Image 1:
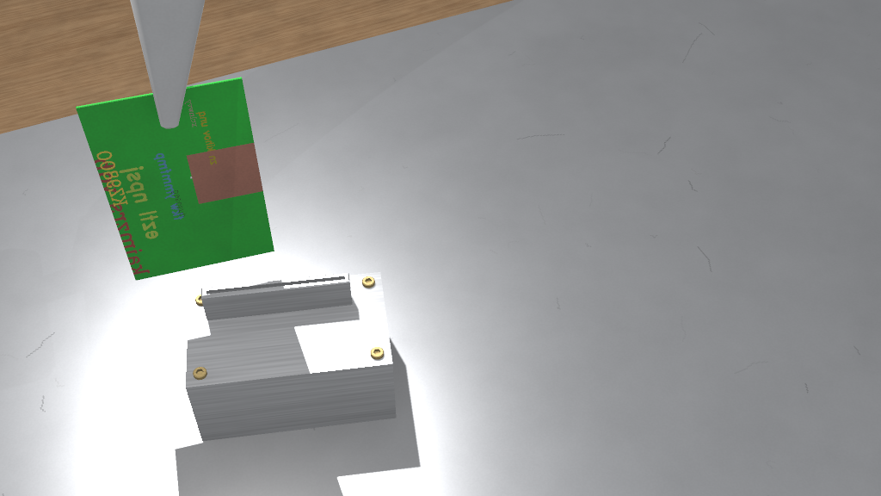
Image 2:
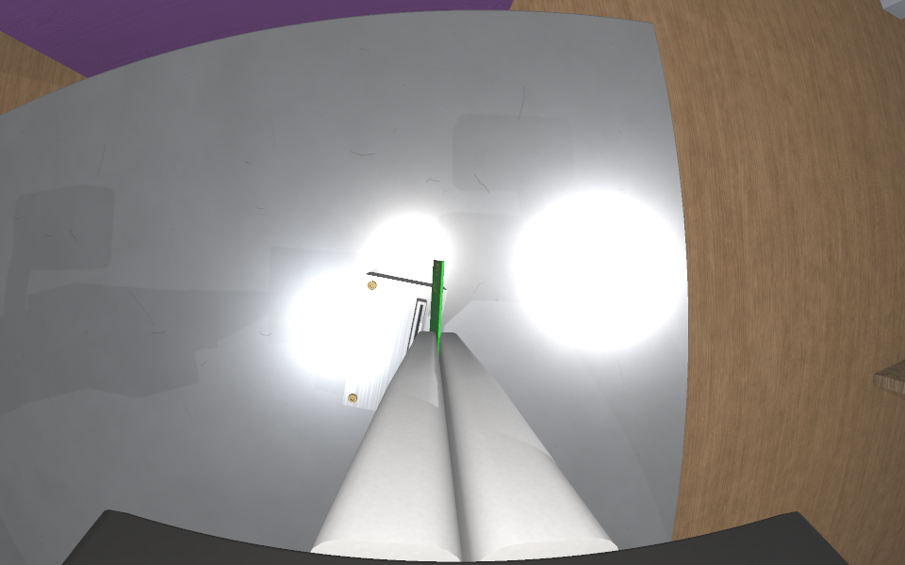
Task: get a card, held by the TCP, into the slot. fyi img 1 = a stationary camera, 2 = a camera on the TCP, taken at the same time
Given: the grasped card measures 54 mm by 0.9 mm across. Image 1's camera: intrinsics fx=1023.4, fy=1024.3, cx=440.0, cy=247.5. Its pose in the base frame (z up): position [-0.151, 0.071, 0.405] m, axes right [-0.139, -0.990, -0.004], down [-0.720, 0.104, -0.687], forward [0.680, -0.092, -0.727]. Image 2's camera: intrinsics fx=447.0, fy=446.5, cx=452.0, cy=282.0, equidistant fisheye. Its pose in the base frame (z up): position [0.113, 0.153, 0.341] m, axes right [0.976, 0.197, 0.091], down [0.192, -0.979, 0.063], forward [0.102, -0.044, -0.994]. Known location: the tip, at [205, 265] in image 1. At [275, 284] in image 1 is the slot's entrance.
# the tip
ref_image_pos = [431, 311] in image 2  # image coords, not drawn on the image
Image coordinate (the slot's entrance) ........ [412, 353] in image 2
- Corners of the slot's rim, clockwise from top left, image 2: [419, 305], [423, 306], [405, 399], [402, 398]
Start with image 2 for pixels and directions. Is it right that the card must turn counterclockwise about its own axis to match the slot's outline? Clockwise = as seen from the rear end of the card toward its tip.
No
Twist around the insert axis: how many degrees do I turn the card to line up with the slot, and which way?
8°, clockwise
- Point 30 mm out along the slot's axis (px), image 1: [266, 232]
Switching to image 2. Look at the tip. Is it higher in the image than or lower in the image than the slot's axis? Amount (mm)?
24 mm higher
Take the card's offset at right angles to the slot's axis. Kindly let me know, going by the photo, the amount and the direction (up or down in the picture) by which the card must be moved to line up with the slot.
Down, 24 mm
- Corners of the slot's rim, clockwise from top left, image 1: [207, 290], [343, 276], [343, 279], [207, 293]
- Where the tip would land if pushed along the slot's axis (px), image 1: [210, 282]
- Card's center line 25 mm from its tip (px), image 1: [194, 220]
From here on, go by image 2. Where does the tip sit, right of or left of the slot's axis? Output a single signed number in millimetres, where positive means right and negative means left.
10
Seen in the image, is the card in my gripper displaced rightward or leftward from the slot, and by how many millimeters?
Rightward, 10 mm
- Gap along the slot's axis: 10 mm
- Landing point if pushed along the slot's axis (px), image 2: [430, 309]
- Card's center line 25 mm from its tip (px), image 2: [432, 318]
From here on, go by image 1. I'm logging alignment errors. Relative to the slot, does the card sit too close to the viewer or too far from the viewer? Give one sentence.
It sits too far from the viewer.
